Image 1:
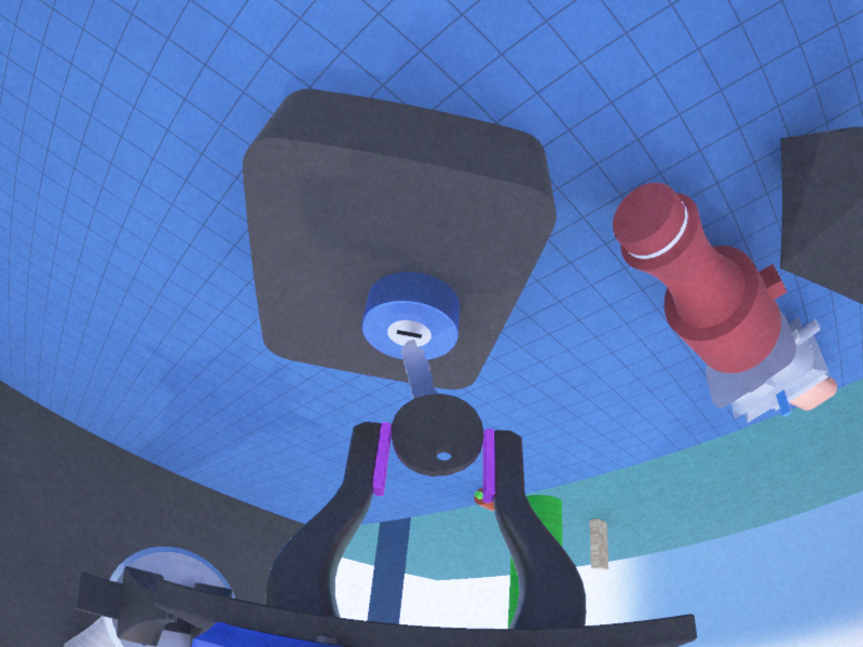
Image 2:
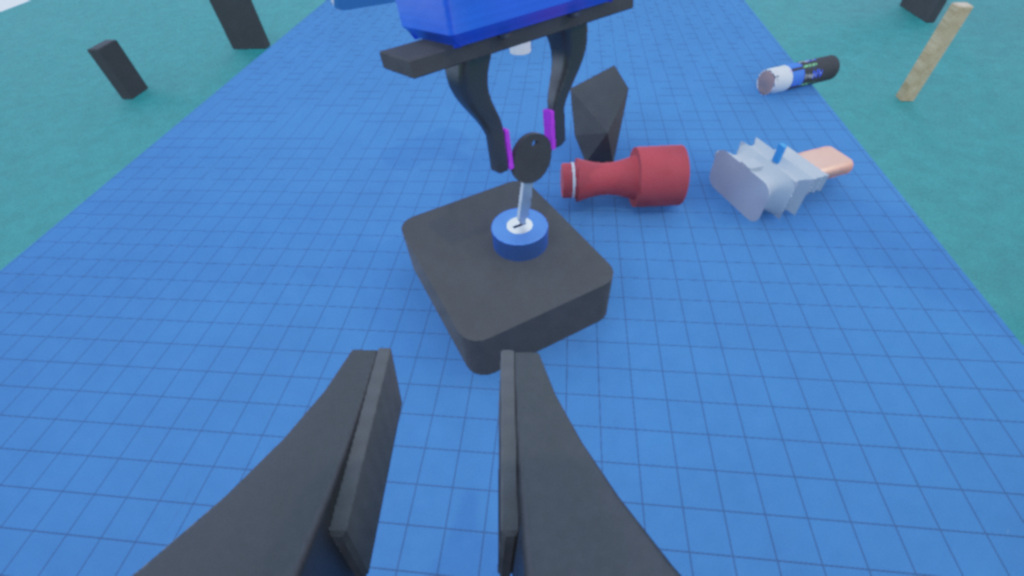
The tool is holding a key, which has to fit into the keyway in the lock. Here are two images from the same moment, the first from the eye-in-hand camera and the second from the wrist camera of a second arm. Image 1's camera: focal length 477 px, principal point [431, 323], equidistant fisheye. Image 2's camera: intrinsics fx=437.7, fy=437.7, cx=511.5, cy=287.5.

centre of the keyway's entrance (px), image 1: [409, 334]
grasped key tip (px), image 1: [411, 342]
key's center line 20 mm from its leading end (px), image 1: [425, 392]
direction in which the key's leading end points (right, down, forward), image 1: [-0.23, -0.68, 0.70]
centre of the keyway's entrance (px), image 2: [519, 225]
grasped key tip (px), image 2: [522, 223]
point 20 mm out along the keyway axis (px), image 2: [517, 193]
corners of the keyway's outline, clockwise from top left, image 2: [511, 226], [524, 221], [527, 223], [514, 229]
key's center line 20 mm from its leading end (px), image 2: [527, 186]
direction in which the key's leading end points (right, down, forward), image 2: [-0.11, 0.85, 0.51]
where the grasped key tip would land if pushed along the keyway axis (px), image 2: [522, 226]
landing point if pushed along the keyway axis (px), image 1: [412, 337]
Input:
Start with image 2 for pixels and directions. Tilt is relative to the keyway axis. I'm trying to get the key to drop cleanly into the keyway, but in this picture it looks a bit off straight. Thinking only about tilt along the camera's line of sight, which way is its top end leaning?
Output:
Away from the camera
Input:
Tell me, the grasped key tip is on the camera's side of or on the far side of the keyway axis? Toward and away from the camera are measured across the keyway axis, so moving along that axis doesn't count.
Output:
camera's side
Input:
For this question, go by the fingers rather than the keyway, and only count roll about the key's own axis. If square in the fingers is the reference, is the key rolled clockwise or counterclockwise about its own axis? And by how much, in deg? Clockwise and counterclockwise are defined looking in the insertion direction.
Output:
1° counterclockwise
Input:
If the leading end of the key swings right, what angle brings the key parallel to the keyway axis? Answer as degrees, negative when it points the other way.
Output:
10
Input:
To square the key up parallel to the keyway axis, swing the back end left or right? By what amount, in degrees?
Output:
10° left
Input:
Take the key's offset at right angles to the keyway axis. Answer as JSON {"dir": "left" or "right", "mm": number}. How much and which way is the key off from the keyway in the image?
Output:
{"dir": "right", "mm": 1.7}
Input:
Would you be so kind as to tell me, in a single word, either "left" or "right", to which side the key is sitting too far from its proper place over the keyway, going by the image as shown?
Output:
right
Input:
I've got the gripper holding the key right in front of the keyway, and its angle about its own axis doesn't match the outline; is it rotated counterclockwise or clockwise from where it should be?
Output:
It's rotated 10° counterclockwise from where it should be.
